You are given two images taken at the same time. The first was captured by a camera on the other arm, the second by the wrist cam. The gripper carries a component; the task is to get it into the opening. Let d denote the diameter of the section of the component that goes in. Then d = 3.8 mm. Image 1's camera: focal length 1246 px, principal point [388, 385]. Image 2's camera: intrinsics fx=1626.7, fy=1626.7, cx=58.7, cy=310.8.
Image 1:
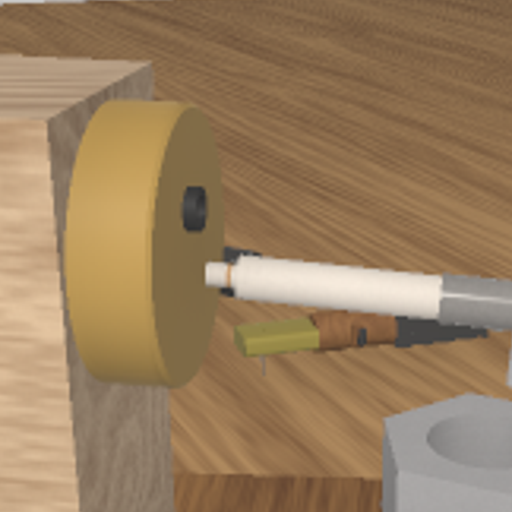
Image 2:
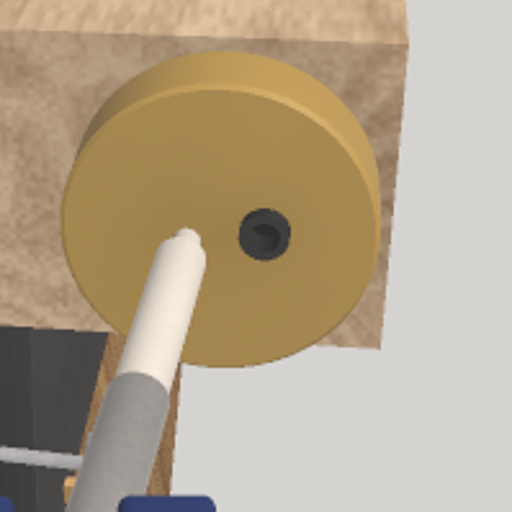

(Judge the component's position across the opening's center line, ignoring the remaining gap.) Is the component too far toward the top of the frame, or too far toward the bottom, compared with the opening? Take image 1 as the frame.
Too far toward the bottom

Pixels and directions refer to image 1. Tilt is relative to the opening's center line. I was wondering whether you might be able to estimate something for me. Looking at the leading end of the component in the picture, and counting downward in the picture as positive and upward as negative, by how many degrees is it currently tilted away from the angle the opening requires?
-3°

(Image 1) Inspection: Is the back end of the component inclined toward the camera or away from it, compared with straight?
The back end is inclined 5° away from the camera.

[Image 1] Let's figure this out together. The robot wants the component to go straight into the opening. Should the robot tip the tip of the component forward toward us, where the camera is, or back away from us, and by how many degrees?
Back away from us, 5 degrees.

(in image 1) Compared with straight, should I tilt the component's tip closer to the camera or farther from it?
Farther from the camera.

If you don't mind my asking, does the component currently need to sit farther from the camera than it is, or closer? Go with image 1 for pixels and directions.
closer
